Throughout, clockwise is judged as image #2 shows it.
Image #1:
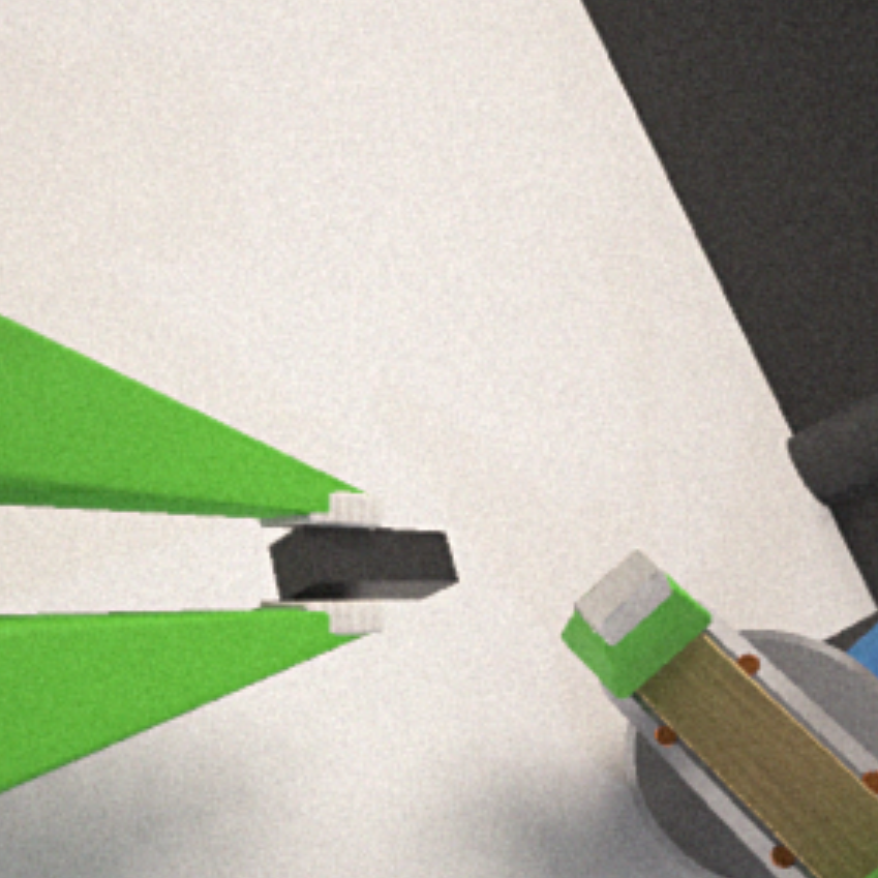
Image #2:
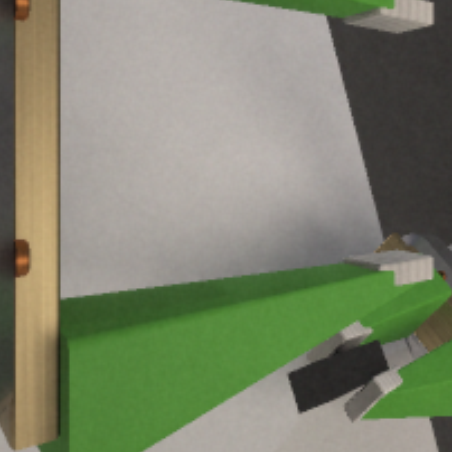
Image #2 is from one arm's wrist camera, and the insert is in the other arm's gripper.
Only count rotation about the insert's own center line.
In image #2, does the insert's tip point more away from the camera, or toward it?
toward
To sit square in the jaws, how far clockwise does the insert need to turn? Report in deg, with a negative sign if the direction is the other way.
-20
